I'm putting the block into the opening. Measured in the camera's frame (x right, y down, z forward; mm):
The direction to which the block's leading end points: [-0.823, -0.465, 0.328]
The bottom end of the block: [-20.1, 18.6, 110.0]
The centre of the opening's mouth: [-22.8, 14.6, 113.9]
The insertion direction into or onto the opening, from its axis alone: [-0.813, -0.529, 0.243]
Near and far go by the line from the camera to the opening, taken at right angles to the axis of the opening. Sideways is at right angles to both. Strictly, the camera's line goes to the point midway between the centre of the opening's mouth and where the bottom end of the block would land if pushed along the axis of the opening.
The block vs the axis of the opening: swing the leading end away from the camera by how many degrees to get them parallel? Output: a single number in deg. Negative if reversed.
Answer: -5.8

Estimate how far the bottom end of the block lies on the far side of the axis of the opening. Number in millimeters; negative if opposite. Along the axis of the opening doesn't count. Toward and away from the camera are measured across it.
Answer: -2

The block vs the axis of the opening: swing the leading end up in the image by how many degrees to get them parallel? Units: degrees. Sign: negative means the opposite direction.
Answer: +2.1

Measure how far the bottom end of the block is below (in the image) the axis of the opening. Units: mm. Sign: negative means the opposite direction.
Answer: +2
